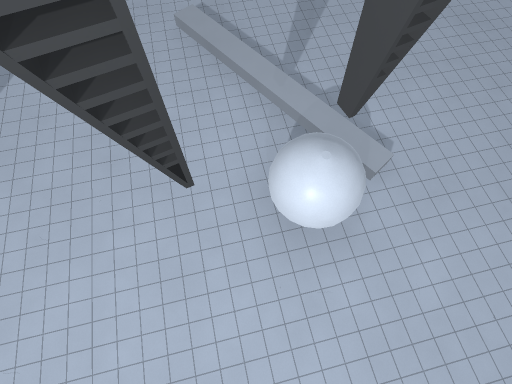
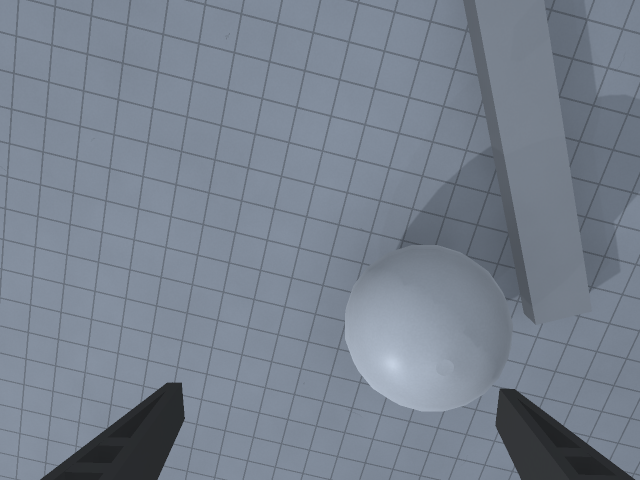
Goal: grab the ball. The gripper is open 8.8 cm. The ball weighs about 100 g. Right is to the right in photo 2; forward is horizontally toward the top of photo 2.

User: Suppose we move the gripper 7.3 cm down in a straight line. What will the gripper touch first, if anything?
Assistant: The ball
